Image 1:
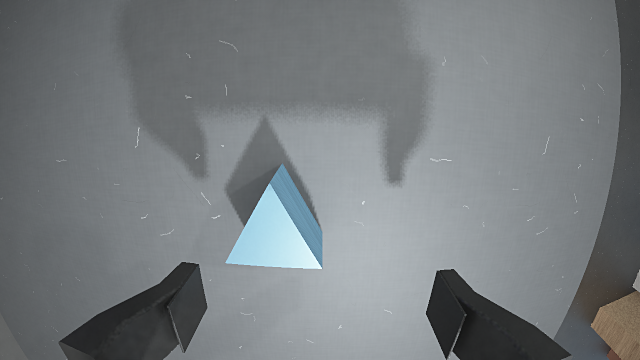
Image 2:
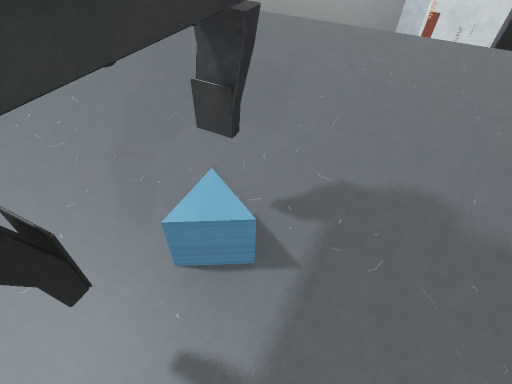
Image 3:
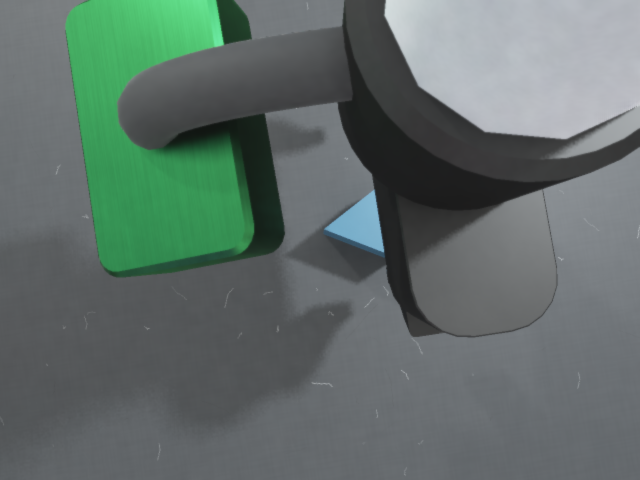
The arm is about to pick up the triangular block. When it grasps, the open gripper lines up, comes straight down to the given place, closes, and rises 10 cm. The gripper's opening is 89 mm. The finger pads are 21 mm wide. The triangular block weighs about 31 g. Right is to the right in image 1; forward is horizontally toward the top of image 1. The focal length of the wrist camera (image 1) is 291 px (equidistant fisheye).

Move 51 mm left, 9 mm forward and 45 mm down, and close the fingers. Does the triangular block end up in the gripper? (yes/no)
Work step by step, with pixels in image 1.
Open fingertips: (149, 217) and (305, 226)
Their height above the table: 17 mm
Way in: a finger hits the triangular block at (303, 267).
Answer: no

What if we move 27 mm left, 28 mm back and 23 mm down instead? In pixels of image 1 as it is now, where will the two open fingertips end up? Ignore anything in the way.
(181, 299) and (353, 312)

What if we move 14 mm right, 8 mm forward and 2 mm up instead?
(233, 276) and (469, 276)

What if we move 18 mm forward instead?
(195, 247) and (439, 253)

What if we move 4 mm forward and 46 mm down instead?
(232, 229) and (403, 234)
